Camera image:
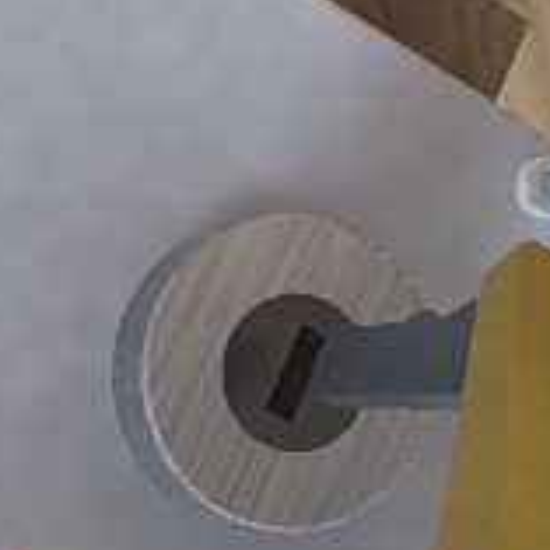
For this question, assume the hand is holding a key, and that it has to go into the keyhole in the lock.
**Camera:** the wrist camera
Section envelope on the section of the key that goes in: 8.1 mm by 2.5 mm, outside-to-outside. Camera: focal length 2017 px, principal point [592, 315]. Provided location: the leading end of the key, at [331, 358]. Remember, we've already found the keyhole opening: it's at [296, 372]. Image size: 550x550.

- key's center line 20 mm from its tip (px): [442, 354]
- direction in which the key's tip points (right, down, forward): [-0.53, 0.04, 0.85]

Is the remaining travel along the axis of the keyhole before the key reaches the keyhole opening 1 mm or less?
no
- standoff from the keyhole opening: 9 mm
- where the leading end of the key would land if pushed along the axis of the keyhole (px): [289, 360]
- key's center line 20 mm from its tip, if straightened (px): [443, 354]

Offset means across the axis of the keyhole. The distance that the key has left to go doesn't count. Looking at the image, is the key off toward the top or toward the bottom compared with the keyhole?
It's off toward the top of the image.

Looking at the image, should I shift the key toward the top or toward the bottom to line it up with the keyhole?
Shift it toward the bottom of the image.

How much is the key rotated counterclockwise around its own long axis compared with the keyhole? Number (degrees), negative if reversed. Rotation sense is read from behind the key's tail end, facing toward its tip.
-1

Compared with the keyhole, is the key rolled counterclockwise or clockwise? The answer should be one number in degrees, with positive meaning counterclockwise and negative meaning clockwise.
-1

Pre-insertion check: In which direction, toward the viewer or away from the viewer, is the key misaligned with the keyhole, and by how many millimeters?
Toward the viewer, 1 mm

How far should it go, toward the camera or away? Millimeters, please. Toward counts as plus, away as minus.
-1 mm
